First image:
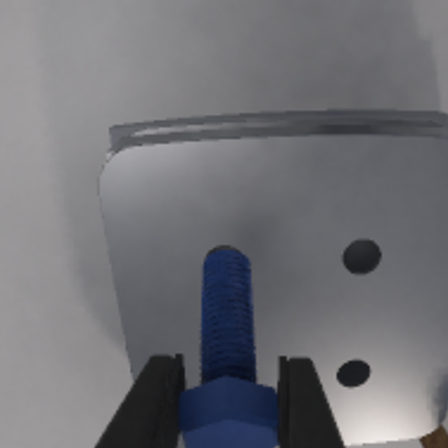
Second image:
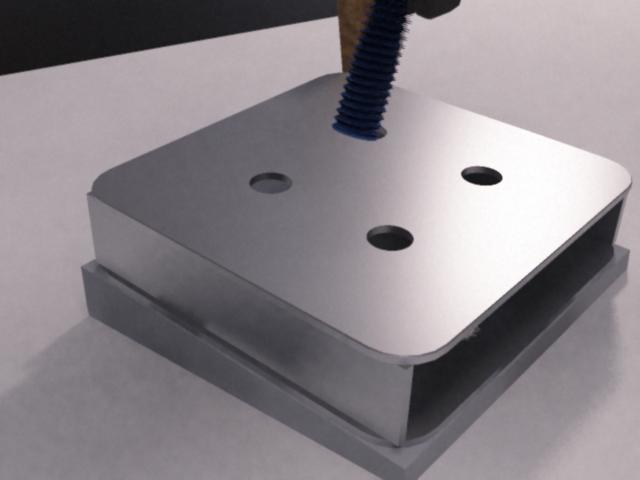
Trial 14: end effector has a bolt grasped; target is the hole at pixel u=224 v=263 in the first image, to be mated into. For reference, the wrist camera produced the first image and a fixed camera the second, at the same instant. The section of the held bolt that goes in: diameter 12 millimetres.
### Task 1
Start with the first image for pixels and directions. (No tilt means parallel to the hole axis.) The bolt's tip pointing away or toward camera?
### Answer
toward
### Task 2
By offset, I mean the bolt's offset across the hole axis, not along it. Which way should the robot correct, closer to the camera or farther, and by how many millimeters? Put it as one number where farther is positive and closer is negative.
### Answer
+16.7 mm
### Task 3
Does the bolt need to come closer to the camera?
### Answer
No.
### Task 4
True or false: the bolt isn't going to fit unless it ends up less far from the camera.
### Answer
False
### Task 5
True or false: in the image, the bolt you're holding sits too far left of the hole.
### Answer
False
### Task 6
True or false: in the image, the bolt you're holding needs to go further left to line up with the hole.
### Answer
True
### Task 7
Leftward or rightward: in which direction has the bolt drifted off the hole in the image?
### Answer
Rightward
